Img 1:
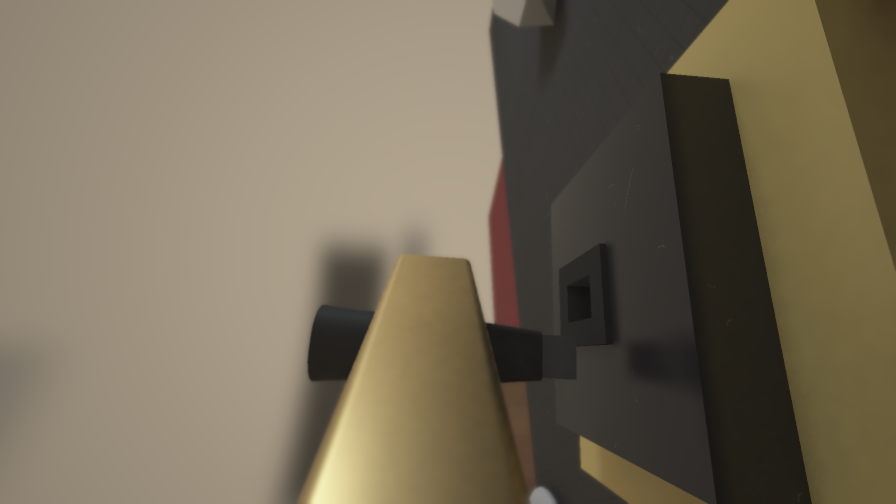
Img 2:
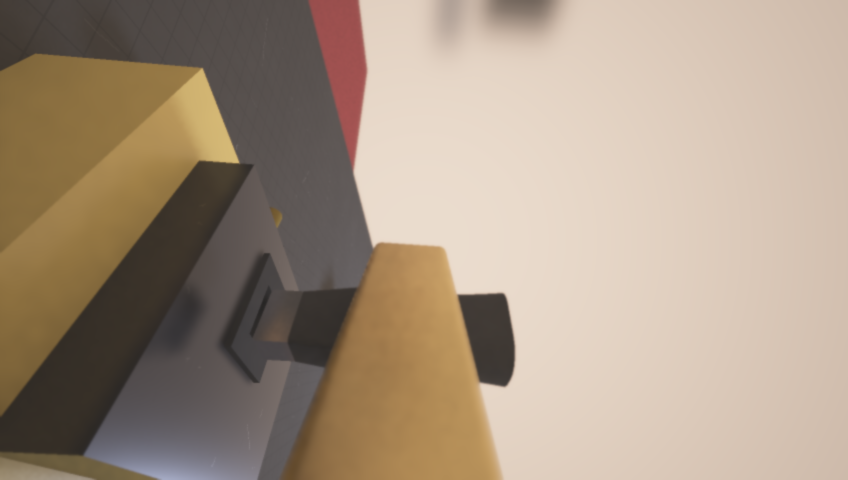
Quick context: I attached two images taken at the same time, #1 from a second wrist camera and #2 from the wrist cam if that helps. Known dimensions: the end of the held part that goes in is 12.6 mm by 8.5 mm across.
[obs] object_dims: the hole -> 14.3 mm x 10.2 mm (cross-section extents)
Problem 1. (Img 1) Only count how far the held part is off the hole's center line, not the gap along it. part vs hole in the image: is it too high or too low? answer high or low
low
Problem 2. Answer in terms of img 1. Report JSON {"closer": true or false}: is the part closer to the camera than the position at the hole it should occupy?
{"closer": true}
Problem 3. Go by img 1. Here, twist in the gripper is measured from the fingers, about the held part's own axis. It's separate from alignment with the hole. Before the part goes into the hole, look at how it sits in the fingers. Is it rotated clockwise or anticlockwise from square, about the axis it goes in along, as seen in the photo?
It's rotated anticlockwise from square.
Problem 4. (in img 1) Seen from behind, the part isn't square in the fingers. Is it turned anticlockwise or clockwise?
anticlockwise
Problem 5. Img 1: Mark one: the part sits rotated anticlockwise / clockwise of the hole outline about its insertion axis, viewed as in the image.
clockwise
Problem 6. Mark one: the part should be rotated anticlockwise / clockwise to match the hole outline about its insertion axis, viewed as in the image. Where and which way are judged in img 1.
anticlockwise
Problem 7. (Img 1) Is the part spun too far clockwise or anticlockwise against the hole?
clockwise
